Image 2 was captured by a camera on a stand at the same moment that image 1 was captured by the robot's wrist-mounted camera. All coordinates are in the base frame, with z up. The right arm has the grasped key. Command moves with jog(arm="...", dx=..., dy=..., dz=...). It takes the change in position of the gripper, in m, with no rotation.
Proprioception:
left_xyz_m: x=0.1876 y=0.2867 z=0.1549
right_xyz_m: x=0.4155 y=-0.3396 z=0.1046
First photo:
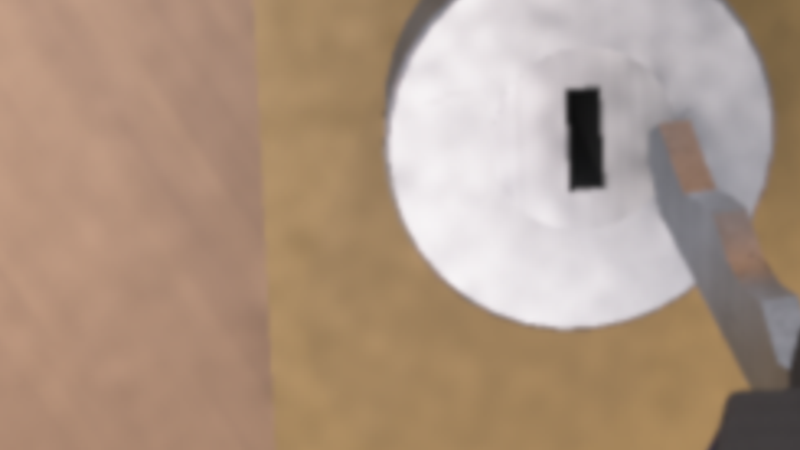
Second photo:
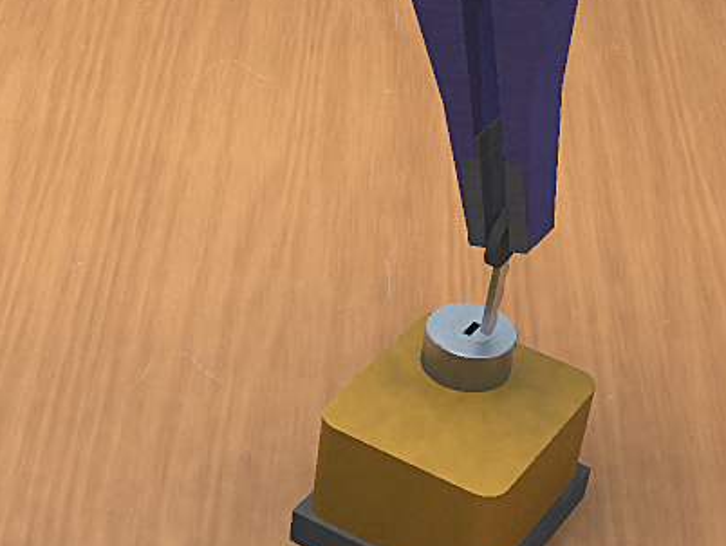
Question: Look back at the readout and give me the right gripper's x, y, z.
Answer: x=0.4155 y=-0.3396 z=0.1046
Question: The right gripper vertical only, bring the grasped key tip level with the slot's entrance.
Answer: jog(arm="right", dx=0.0000, dy=0.0000, dz=-0.0016)
